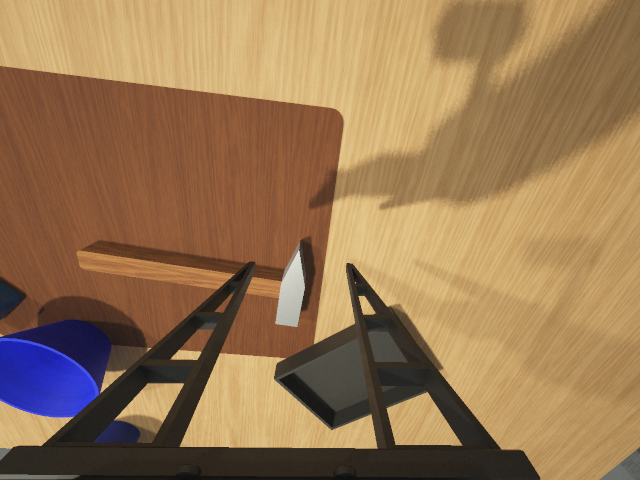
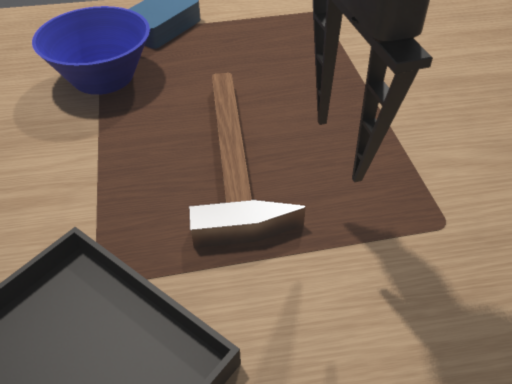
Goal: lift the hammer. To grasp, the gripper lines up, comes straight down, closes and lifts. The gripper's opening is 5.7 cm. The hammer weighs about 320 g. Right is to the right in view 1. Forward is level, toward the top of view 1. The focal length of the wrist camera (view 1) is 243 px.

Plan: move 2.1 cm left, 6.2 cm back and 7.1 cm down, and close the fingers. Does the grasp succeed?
No.

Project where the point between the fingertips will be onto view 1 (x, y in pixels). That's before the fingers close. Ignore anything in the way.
(287, 283)

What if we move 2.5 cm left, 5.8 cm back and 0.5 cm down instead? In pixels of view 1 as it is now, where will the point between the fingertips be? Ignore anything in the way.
(270, 330)

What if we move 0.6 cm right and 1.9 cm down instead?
(310, 252)

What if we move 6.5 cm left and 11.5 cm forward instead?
(141, 36)

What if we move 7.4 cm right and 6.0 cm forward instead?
(437, 167)

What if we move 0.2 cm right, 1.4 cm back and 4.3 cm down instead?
(307, 253)

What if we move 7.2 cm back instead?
(304, 349)

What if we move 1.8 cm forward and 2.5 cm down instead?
(302, 225)

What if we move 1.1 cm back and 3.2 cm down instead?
(304, 257)
